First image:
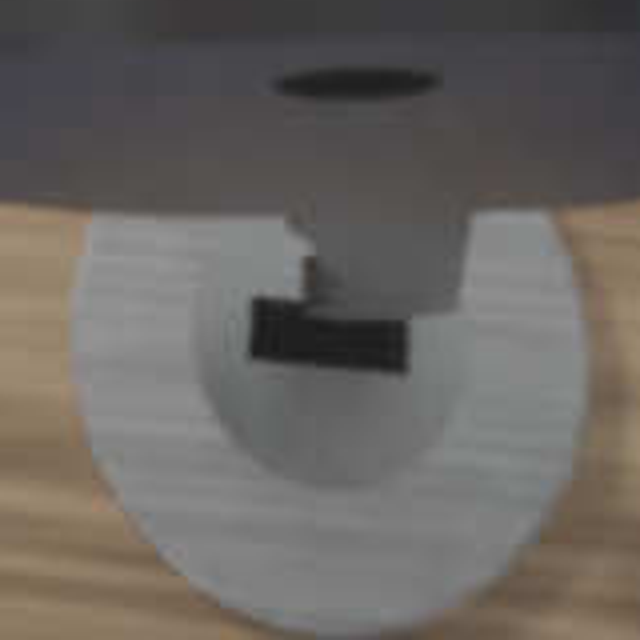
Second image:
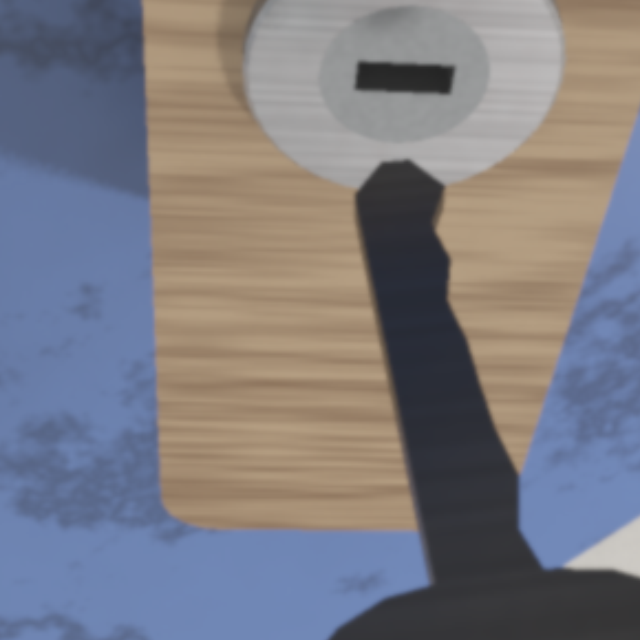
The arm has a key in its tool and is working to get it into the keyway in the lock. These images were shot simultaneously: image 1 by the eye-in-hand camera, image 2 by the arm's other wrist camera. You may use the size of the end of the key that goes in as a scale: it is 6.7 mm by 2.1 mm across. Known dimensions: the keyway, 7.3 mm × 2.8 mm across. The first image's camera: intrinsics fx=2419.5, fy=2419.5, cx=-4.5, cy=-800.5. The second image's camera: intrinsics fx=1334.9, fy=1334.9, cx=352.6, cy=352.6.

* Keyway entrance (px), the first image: (328, 335)
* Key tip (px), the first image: (374, 293)
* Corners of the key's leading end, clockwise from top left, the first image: (348, 266), (395, 265), (400, 320), (352, 321)
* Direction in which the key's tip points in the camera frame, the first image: [0.14, 0.51, 0.85]
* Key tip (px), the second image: (394, 171)
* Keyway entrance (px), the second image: (404, 77)
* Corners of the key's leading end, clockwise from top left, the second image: (381, 161), (409, 158), (408, 181), (380, 184)
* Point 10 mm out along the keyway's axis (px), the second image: (414, 169)
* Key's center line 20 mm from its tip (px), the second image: (448, 394)
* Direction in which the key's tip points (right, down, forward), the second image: [-0.14, -0.76, 0.63]
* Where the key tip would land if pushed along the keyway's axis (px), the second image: (386, 86)
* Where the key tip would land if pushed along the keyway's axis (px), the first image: (356, 317)
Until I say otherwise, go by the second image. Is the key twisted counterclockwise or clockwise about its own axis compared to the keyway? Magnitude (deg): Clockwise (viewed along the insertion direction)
5 deg counterclockwise
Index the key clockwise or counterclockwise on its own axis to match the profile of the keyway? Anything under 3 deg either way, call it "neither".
Clockwise
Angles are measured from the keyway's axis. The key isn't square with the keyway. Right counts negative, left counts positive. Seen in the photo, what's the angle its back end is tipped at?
-6°
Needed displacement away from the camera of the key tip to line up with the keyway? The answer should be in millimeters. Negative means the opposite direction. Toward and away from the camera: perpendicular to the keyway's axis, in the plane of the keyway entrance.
-0.6
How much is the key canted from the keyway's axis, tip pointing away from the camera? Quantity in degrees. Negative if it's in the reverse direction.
-1
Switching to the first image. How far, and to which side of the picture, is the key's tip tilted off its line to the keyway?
6° to the right
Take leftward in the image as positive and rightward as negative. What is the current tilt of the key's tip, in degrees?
-6°
